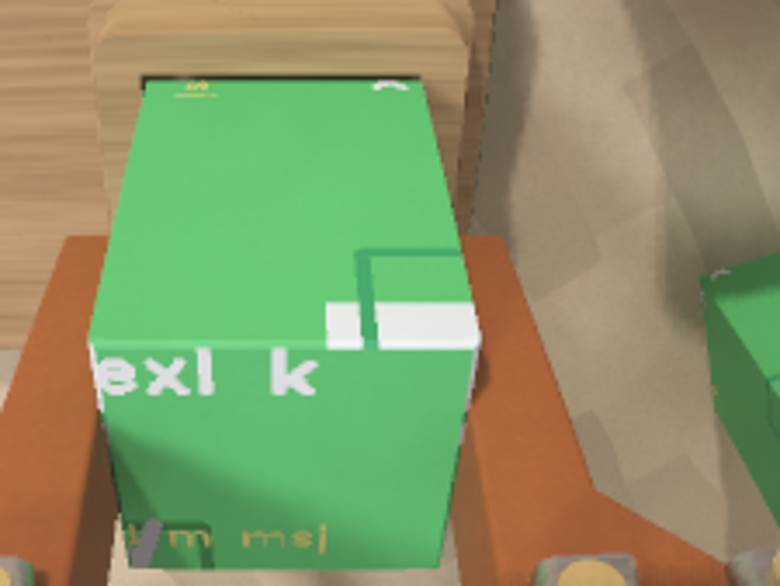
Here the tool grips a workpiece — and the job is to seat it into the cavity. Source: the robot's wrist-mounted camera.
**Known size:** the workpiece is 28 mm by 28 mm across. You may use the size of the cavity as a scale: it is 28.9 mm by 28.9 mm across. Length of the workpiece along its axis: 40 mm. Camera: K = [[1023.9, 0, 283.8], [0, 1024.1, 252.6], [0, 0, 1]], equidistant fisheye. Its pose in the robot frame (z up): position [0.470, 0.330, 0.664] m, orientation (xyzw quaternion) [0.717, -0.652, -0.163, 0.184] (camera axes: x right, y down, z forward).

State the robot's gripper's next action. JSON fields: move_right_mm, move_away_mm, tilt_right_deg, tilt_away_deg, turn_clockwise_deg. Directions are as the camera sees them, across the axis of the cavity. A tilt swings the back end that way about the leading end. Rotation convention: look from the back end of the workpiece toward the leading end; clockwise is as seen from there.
{"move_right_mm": -0.3, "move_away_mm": 0.0, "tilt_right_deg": 0, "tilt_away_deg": 0, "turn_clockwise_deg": 0}
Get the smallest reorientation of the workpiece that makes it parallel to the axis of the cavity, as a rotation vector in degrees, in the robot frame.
[0, 0, 0]
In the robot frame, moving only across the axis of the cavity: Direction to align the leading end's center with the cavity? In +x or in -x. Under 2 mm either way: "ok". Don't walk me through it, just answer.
ok
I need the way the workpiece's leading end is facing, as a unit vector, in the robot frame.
[0.15, 0.01, -0.99]
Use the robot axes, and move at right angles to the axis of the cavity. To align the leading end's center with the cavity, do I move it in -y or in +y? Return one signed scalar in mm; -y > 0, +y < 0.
0
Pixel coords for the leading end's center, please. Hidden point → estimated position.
(284, 192)
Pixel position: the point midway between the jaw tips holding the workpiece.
(284, 291)
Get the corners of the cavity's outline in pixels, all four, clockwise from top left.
(140, 75), (421, 74), (403, 292), (159, 293)
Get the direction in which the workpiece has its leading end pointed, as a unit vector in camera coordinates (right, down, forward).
[0.00, -0.61, 0.80]
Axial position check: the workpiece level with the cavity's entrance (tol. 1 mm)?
yes
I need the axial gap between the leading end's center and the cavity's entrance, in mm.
0 mm
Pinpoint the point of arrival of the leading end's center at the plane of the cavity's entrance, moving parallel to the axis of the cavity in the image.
(284, 191)
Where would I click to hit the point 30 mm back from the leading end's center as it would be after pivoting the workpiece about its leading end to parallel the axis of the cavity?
(286, 386)
